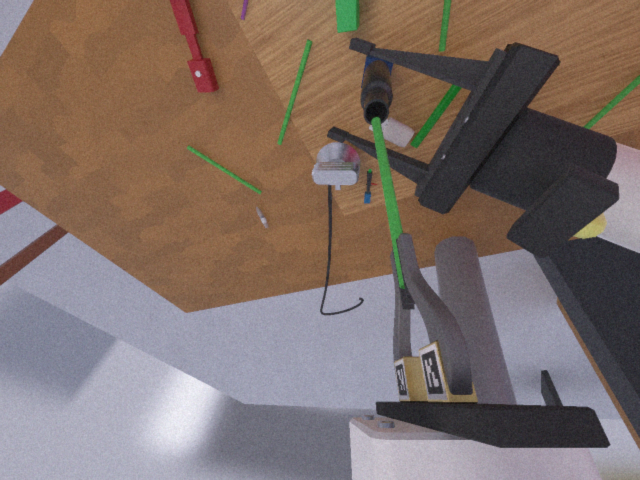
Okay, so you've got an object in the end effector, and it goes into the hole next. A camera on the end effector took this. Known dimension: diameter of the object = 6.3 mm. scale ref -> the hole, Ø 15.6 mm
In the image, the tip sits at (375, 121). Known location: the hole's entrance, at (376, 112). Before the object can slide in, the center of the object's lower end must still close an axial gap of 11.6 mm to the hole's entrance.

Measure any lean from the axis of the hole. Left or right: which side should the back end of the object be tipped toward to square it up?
Left
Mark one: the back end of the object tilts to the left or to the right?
right
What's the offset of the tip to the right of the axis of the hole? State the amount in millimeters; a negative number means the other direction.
0
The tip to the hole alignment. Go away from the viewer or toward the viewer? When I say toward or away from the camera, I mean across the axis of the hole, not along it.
Toward
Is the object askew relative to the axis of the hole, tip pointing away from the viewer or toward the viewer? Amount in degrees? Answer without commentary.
Toward, 15°
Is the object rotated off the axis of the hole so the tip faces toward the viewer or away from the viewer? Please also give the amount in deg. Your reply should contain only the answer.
Toward, 15°
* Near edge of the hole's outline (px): (376, 101)
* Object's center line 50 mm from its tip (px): (385, 171)
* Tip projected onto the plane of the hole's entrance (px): (375, 115)
